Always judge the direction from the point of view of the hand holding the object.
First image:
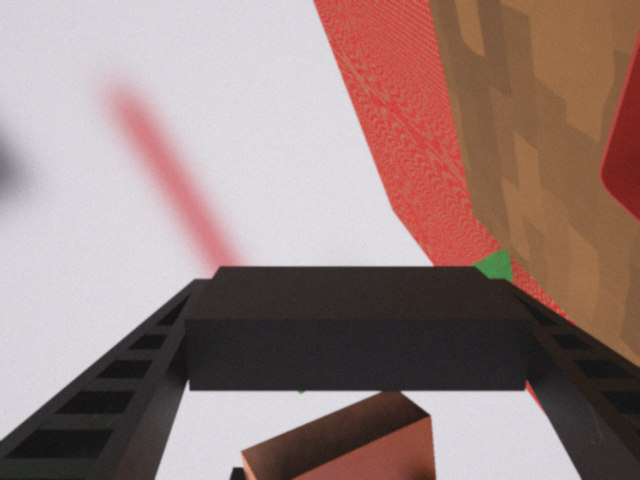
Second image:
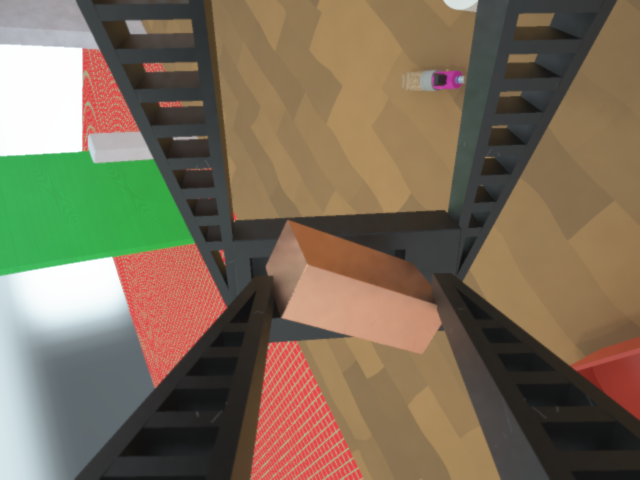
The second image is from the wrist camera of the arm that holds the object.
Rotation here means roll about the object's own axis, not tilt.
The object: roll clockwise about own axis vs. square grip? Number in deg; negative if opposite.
27
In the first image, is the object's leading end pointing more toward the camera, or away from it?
Toward
